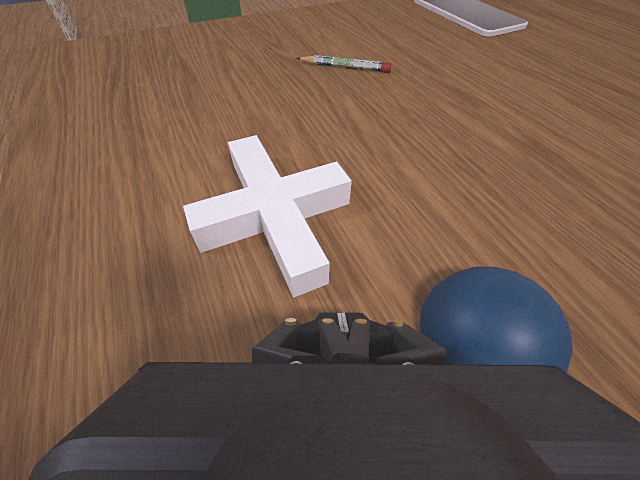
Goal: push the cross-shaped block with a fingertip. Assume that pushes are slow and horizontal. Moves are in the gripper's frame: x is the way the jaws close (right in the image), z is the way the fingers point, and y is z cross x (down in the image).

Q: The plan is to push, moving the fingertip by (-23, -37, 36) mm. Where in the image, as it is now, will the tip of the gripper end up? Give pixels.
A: (297, 249)

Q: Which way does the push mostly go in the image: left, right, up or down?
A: up

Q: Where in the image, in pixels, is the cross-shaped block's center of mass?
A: (272, 204)

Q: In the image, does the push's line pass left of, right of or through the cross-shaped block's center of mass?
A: Through it

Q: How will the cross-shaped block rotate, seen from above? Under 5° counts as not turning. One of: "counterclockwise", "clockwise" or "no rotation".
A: no rotation
